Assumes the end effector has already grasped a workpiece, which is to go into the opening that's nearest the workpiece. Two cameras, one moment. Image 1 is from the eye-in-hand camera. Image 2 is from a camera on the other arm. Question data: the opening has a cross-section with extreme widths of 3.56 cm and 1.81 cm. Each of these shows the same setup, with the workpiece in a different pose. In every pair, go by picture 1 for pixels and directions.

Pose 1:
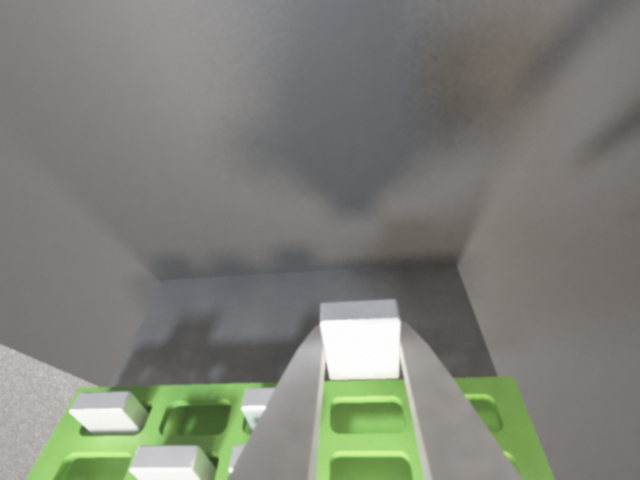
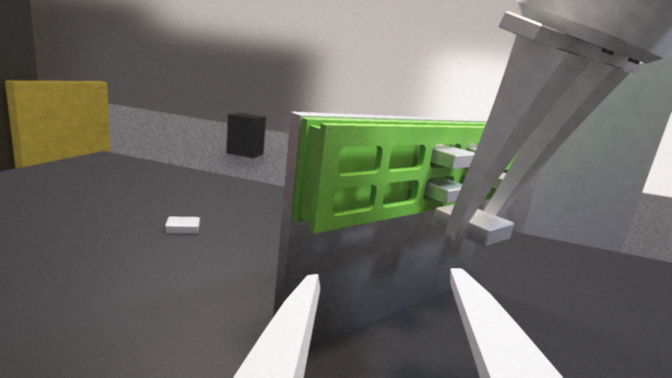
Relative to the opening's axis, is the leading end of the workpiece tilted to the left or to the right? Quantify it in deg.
0°

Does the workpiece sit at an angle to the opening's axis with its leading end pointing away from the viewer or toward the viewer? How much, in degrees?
0°

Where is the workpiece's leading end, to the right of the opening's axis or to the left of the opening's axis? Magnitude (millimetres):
0.0 mm

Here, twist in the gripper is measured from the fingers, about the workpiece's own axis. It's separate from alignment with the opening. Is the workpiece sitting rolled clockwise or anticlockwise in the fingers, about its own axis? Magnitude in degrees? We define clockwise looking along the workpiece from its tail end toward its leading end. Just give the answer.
0°
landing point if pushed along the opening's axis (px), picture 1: (366, 414)
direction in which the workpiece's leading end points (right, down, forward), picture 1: [0.12, 0.77, 0.62]
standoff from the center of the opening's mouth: 39.5 mm

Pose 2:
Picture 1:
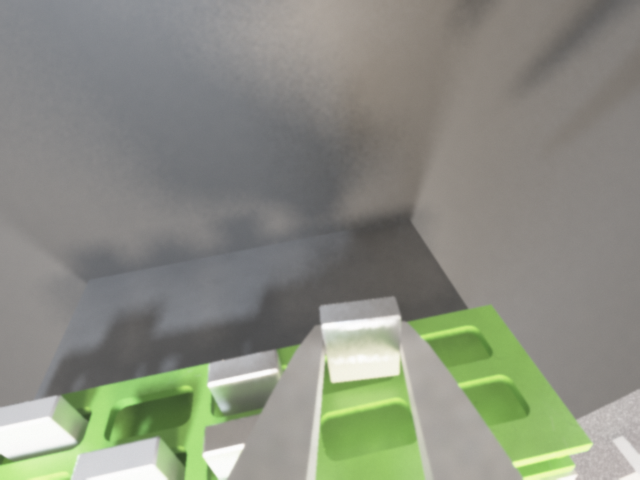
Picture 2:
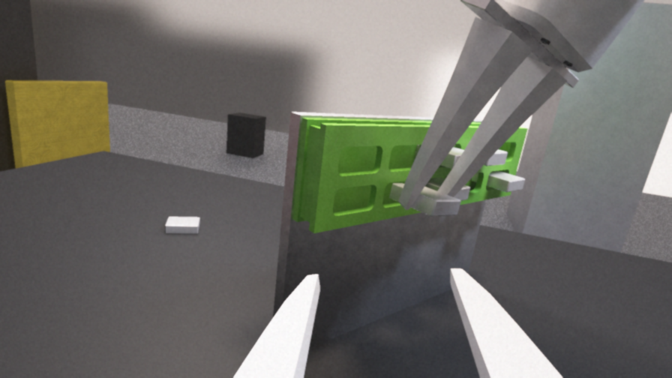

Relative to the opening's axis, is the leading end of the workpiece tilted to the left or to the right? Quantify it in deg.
1° right

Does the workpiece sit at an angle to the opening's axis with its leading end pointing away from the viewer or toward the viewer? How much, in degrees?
0°

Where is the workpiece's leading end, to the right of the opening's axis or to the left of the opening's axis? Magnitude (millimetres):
5.0 mm right

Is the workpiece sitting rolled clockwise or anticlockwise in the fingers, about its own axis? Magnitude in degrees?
6° anticlockwise
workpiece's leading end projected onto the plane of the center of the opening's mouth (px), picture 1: (363, 374)
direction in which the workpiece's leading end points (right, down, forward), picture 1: [0.12, 0.77, 0.62]
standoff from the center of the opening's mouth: 4.9 mm
